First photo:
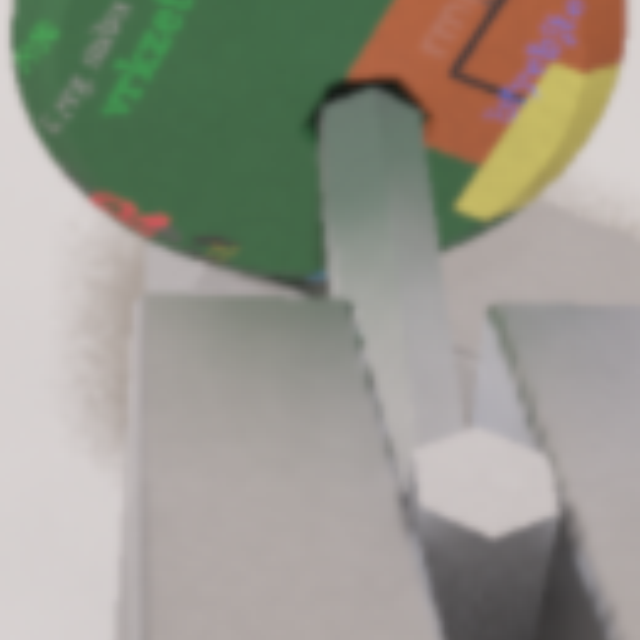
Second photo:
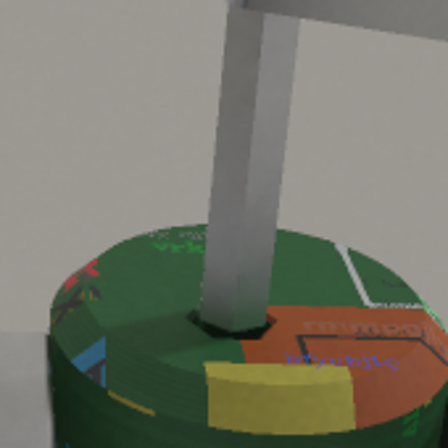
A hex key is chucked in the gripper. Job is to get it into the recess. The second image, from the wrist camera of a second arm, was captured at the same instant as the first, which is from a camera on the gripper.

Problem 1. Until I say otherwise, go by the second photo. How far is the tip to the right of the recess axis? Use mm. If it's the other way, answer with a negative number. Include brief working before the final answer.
Tip at (231, 317), recess at (231, 319)
Gap along the axis ≈ 0.2 mm
Pushed straight in, it lands at (231, 319)
Its miss has a component of 0.1 px to the right
Scale that way ≈ 13.36 px/mm
Offset = 0.1 / 13.36 = 0.0 mm
=> 0.0

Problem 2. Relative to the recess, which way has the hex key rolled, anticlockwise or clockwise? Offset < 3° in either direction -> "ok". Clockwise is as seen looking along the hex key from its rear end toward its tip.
Anticlockwise

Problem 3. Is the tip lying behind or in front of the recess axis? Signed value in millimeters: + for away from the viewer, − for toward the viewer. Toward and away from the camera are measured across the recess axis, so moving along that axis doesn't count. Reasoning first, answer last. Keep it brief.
The second photo: tip at (231, 317), recess at (231, 319)
The first photo: tip at (367, 127), recess at (368, 126)
Let g be the gap along the axis, d the offset away from the second photo's camera, and s the offset to the right in the second photo
s ≈ 0.0 mm
In the second photo it looks 0.2 mm out along the axis: 0.88 g + 0.47 d = 0.2
In the first photo it looks 0.1 mm out along the axis: 0.6 g - 0.55 d - 0.58 s = 0.1
Solving: g = 0.2 mm, d = 0.0 mm
=> 0.0

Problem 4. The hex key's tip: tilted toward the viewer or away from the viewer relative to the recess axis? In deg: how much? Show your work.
Tip at (231, 317)
20 mm back along its center line: (258, 65)
If it were straight, that would be at (258, 65)
The difference has a component of 0.0 px toward the viewer
At about 4.51 px/mm, that's 0.0 / 4.51 = 0.0 mm
Its rear end leans asin(0.0 / 20) = 0° that way
=> 0°

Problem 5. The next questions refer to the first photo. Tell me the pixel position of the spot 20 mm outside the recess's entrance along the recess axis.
(398, 390)

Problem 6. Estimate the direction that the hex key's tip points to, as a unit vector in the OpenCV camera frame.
[0.06, -0.57, 0.82]

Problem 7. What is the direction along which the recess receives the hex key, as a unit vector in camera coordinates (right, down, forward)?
[0.06, -0.57, 0.82]

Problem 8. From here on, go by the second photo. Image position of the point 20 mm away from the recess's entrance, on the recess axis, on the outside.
(258, 68)

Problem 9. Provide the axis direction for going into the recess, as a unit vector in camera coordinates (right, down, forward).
[-0.03, 0.91, 0.42]

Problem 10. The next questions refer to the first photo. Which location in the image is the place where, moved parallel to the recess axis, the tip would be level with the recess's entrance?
(367, 126)
